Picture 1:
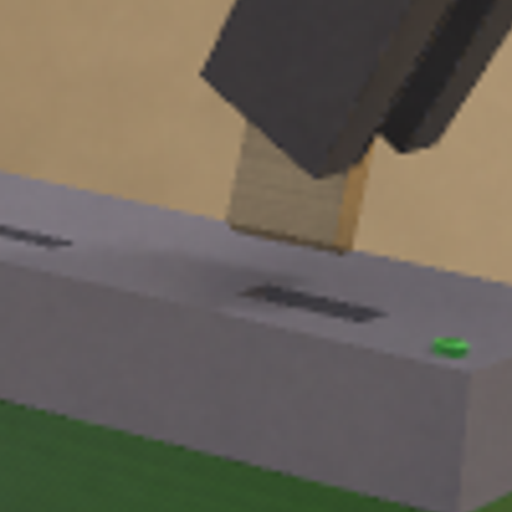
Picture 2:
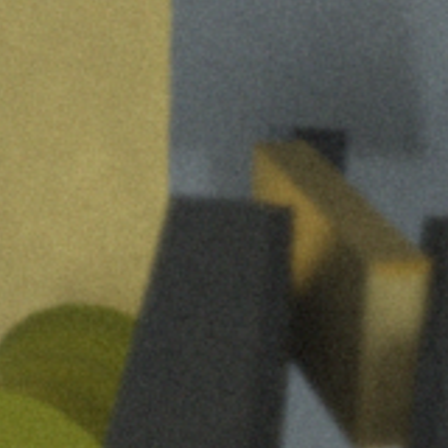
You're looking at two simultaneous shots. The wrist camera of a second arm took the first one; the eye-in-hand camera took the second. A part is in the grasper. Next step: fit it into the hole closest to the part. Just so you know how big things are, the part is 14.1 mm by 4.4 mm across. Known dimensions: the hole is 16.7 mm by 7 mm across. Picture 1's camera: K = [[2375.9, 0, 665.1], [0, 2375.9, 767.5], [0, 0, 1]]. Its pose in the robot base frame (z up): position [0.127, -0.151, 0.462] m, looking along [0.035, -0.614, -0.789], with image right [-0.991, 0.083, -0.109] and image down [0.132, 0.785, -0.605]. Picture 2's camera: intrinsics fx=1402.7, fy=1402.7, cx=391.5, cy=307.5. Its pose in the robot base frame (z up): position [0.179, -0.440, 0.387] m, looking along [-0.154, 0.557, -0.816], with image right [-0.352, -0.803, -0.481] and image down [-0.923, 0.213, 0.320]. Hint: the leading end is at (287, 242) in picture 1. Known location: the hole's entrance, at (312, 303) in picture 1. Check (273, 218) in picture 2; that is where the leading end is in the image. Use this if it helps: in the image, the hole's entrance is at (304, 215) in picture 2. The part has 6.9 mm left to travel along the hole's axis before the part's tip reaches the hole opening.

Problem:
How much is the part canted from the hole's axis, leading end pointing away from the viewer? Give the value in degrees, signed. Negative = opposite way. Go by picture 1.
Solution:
-16.1
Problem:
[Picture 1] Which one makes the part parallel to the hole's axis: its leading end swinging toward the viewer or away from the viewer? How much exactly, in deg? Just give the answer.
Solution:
away, 16.1°
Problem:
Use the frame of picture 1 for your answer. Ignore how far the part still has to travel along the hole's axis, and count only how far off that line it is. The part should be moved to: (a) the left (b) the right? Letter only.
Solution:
b
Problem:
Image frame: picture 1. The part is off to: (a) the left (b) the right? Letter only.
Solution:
a
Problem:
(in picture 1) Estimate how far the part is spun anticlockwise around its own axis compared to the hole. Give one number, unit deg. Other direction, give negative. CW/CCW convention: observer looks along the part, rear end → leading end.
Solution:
0.0
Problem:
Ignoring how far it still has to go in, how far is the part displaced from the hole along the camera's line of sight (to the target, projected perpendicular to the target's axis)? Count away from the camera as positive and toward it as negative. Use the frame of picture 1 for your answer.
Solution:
-1 mm
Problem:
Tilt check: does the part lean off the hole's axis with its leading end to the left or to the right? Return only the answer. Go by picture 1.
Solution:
left
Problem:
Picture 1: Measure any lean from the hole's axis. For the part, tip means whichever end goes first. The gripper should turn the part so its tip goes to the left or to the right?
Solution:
So the tip goes to the right.
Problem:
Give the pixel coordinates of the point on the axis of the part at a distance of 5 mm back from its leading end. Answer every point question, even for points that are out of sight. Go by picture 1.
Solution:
(296, 199)
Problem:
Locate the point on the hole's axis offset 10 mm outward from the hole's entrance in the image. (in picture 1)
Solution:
(318, 216)
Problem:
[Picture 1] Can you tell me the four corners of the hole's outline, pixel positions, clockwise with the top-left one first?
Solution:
(234, 293), (267, 284), (391, 313), (360, 322)
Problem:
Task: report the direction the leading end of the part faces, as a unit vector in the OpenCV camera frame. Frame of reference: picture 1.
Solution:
[-0.23, 0.97, 0.11]
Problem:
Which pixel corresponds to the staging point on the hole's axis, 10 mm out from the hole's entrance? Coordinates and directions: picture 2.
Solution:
(303, 256)
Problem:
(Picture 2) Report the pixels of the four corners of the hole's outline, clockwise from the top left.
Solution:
(270, 124), (349, 129), (337, 301), (262, 297)
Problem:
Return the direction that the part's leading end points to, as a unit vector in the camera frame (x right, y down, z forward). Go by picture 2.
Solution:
[-0.36, -0.39, 0.85]
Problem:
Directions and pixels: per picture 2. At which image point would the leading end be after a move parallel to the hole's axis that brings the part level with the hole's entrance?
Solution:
(275, 191)
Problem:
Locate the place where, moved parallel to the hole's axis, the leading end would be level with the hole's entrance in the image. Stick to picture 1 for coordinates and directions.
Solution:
(283, 303)
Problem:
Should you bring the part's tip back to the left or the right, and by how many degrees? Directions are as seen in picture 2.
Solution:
The right, 18.2°
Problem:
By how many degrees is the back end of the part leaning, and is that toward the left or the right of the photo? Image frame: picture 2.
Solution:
18.2°, toward the right.
